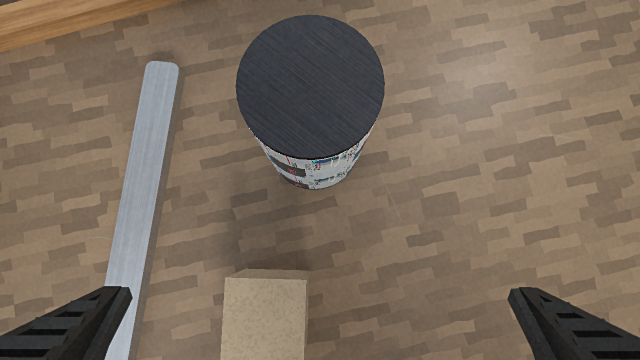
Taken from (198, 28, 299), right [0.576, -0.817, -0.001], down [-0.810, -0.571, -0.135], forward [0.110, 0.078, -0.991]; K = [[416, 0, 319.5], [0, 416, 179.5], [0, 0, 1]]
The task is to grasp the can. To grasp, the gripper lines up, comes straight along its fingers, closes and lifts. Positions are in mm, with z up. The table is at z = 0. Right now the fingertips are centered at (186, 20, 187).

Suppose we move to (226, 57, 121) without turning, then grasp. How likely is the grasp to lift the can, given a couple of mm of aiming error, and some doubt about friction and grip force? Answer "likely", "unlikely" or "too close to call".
unlikely
